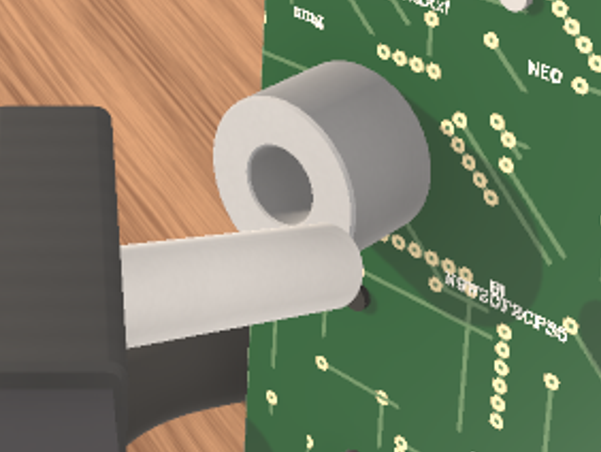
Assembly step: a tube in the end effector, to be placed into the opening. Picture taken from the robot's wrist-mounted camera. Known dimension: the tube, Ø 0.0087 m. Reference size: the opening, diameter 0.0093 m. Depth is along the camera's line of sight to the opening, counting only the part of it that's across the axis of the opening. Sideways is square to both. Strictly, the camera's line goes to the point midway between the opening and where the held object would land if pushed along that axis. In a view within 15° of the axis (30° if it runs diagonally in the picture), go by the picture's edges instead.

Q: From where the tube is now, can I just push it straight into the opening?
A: Not yet. Tilt the tube's back end 12° down in the image and 15° away from the camera, pivoting on its tip. Shift the tube 9.7 mm up in the image and 7.4 mm away from the camera. Then slide it straight in.
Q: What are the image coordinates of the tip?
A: [327, 265]
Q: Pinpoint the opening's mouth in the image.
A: [279, 186]
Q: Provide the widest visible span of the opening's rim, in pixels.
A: 84
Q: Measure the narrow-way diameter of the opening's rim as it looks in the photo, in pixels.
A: 55
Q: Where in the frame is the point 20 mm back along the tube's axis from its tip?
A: [216, 282]
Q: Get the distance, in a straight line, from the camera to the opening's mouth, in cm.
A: 18.5 cm
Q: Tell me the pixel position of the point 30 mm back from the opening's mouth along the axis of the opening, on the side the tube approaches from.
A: [91, 284]
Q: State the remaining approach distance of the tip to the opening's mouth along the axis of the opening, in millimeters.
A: 6.6 mm
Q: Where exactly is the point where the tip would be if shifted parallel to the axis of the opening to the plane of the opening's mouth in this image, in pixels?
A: [364, 243]
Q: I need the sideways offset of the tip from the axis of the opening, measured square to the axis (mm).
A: 12.2
